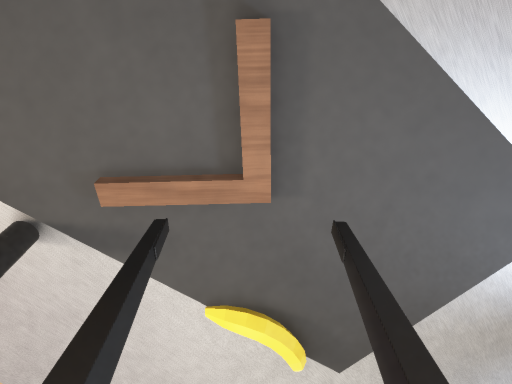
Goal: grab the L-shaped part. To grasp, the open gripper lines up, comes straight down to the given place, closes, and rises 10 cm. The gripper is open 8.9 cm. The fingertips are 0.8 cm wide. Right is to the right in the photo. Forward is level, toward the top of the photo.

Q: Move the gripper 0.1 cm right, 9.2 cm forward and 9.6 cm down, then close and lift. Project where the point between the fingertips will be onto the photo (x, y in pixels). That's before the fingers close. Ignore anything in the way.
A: [252, 29]

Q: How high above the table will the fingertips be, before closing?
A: 0.7 cm

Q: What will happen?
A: It's held firmly, and lifts cleanly.
